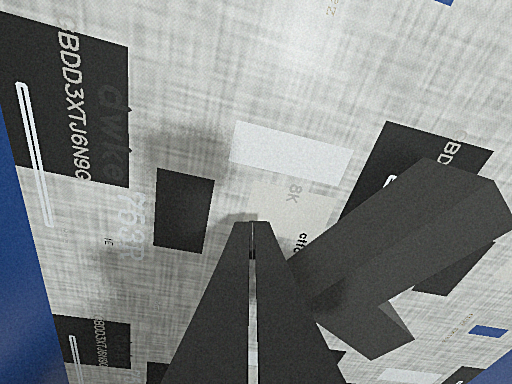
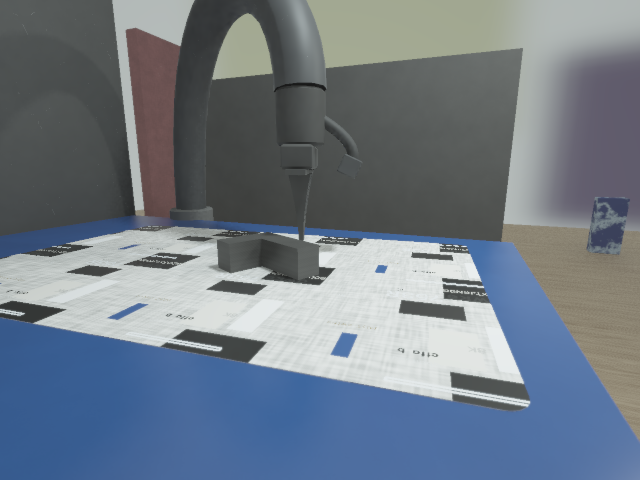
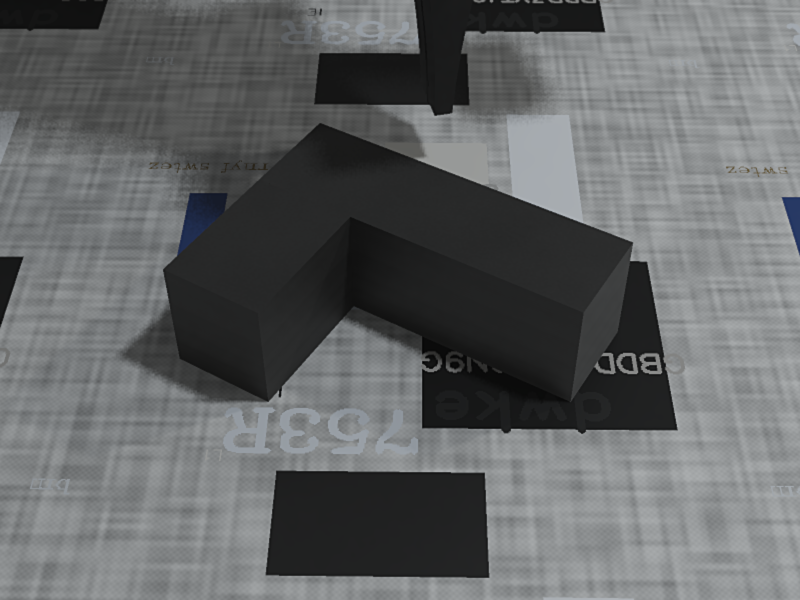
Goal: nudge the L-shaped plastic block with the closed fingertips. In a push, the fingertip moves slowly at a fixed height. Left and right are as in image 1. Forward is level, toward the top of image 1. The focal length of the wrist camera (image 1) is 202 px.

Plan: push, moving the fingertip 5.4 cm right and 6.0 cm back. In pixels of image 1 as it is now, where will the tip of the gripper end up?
[341, 307]

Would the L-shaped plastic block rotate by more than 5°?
Yes.

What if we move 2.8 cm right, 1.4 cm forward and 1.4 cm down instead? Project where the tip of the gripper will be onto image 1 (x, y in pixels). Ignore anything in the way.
[304, 186]

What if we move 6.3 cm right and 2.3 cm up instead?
[416, 256]

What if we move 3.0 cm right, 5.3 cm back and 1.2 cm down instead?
[299, 282]

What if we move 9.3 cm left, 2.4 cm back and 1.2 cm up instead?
[52, 285]
